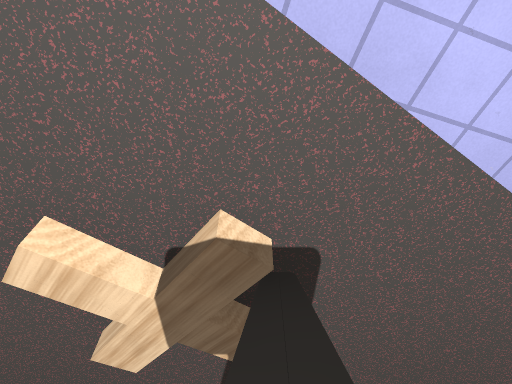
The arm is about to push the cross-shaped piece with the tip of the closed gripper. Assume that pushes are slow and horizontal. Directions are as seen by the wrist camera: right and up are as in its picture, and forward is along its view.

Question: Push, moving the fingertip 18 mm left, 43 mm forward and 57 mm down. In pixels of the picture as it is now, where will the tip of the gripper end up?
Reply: [243, 347]

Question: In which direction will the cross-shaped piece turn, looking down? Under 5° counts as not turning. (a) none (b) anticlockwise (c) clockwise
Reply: c

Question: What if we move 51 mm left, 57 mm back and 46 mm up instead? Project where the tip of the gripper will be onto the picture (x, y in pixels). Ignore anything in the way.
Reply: [103, 165]

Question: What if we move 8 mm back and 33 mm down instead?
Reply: [279, 356]
